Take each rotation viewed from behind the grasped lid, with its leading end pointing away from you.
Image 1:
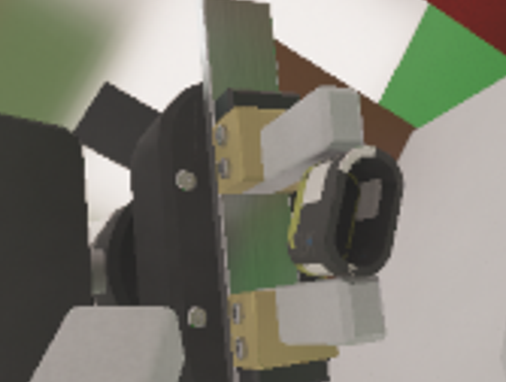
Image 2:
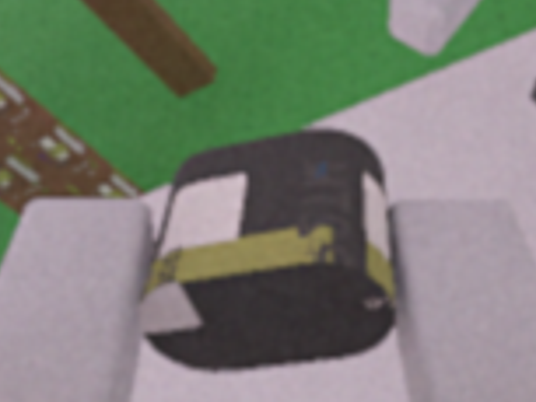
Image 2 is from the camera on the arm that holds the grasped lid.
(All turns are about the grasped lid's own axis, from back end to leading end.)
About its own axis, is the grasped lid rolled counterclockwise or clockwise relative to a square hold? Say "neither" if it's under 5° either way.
counterclockwise
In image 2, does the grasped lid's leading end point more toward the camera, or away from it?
away
